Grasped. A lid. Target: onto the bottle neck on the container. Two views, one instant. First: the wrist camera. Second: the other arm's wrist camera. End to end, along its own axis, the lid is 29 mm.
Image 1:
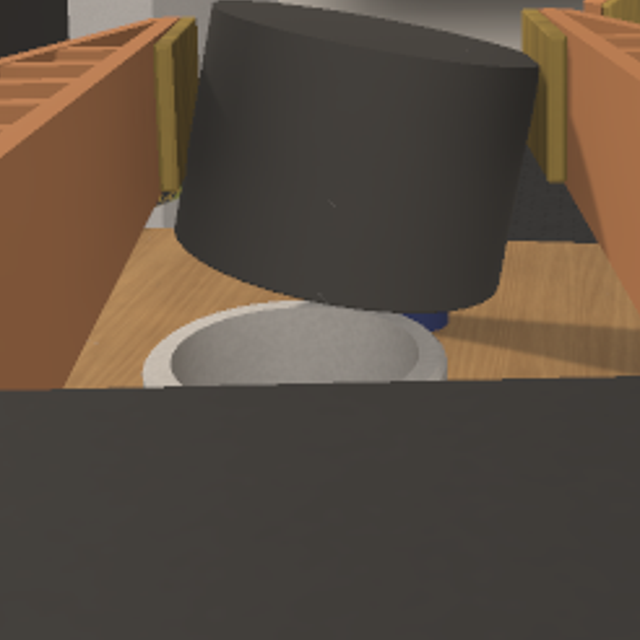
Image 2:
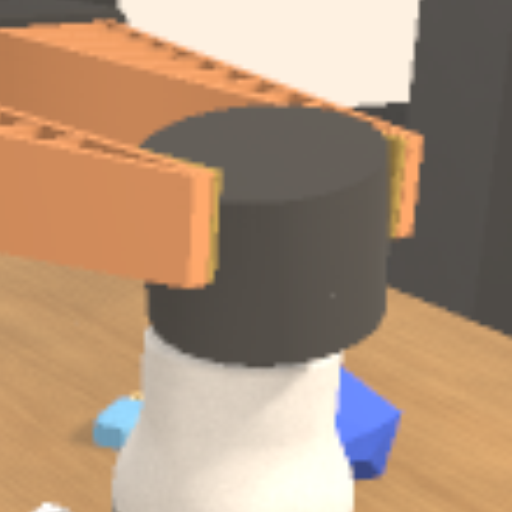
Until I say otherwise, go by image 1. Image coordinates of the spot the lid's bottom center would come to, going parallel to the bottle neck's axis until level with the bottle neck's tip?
(338, 321)
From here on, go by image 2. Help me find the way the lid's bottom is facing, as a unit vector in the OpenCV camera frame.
[0.06, 0.82, 0.56]
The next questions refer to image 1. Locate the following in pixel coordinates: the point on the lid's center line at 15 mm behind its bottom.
(357, 140)
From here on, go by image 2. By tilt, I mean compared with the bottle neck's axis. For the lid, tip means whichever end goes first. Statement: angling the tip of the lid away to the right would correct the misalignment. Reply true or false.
false
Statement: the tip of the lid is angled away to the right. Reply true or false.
true
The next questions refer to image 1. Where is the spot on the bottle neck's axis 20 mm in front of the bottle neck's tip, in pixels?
(289, 193)
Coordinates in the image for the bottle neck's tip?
(295, 353)
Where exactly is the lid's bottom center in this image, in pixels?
(336, 253)
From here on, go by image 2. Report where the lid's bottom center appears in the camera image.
(266, 307)
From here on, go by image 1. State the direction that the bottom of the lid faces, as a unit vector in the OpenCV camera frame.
[-0.18, 0.98, 0.10]
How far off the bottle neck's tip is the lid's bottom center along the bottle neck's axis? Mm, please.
9.1 mm
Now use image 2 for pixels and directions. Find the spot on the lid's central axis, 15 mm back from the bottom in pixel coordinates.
(263, 229)
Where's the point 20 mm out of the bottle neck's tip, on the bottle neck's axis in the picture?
(250, 230)
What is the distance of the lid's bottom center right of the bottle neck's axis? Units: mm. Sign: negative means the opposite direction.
3.8
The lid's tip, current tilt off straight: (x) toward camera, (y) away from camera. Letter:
y
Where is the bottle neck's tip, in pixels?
(243, 337)
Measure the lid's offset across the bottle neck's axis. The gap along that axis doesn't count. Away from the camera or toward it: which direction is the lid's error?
Toward the camera.
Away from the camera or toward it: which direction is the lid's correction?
Away from the camera.
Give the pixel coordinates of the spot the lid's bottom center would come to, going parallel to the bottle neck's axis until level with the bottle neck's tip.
(262, 357)
